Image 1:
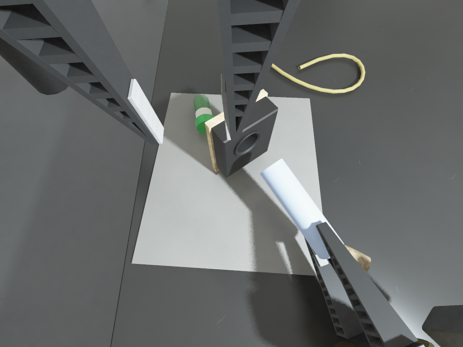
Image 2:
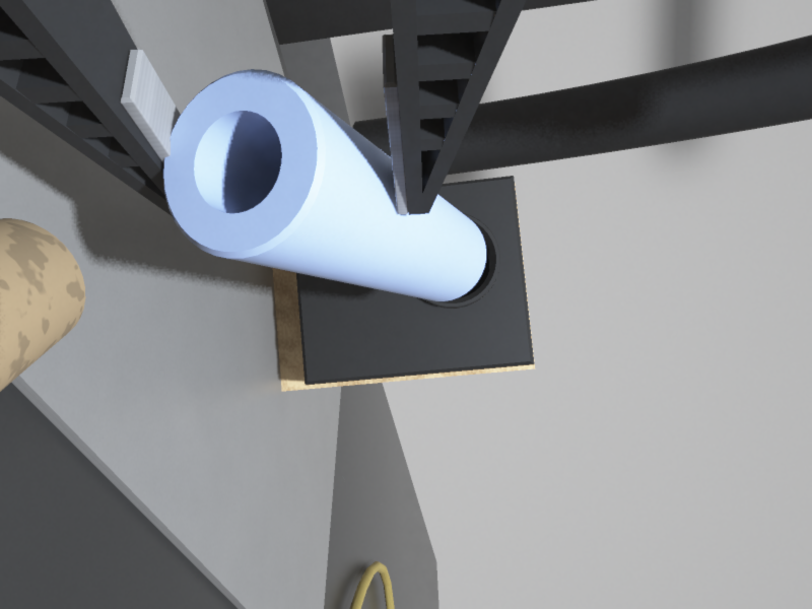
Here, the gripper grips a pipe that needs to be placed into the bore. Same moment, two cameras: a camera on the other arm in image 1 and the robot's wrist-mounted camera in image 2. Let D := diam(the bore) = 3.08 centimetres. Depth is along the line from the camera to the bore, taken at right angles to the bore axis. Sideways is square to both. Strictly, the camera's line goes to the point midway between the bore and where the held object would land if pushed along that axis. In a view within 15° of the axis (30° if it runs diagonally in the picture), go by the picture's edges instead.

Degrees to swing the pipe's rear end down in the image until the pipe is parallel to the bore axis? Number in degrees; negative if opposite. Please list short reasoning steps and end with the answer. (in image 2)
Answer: Tip at (441, 255)
50 mm back along its center line: (384, 229)
If it were straight, that would be at (433, 225)
The difference has a component of 2.7 px down in the image
At about 3.91 px/mm, that's 2.7 / 3.91 = 0.7 mm
Its rear end leans asin(0.7 / 50) = 1° that way, so its tip points up in the image
Answer: -1
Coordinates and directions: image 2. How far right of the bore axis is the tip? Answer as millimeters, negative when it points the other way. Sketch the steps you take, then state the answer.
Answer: Tip at (441, 255), bore at (451, 259)
Gap along the axis ≈ 36.6 mm
Pushed straight in, it lands at (444, 270)
Its miss has a component of 7.0 px left
Scale that way ≈ 2.55 px/mm
Offset = 7.0 / 2.55 = 2.7 mm
Answer: -2.7
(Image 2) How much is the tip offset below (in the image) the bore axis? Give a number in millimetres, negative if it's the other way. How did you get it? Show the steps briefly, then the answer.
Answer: Tip at (441, 255), bore at (451, 259)
Gap along the axis ≈ 36.6 mm
Pushed straight in, it lands at (444, 270)
Its miss has a component of 10.6 px down in the image
Scale that way ≈ 2.53 px/mm
Offset = 10.6 / 2.53 = 4.2 mm
Answer: 4.2
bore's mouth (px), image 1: (248, 144)
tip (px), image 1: (270, 166)
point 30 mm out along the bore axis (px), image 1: (264, 162)
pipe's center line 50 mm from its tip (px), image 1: (297, 202)
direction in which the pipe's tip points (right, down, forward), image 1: [-0.56, -0.82, 0.11]
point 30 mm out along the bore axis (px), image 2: (449, 246)
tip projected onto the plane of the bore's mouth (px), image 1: (250, 144)
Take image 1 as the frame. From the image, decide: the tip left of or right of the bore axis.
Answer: right
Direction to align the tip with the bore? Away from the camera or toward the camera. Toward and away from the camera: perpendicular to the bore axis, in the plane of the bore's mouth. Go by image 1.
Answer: toward
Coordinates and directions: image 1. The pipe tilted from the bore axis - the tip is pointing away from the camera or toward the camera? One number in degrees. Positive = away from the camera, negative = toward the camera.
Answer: -13
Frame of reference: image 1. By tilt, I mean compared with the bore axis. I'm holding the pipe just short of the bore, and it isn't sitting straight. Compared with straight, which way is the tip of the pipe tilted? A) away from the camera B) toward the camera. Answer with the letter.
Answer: B
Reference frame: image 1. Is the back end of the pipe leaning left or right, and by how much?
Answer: Left, 6°
